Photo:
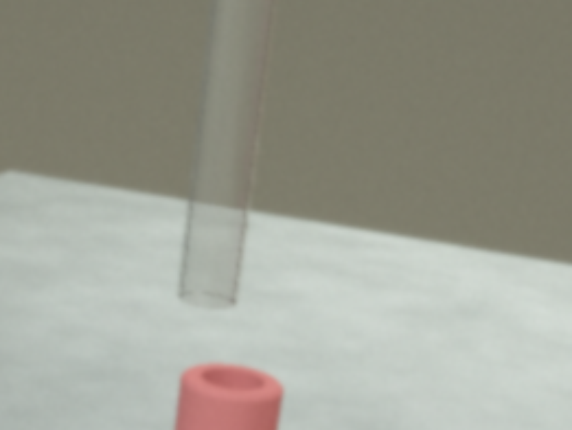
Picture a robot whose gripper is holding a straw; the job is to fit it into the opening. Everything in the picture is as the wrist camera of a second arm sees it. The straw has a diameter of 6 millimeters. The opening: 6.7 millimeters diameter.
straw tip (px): [207, 300]
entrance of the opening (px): [232, 379]
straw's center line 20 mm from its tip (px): [232, 94]
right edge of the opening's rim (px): [264, 383]
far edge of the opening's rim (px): [233, 369]
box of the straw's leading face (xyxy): [177, 292, 236, 309]
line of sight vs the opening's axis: 72°
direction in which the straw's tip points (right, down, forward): [-0.13, 0.91, 0.38]
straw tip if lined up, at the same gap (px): [242, 304]
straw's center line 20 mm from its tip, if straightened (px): [232, 94]
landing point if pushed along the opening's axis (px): [198, 375]
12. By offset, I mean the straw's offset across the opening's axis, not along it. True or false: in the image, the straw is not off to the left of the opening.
False
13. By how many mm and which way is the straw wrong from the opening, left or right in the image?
3.6 mm left
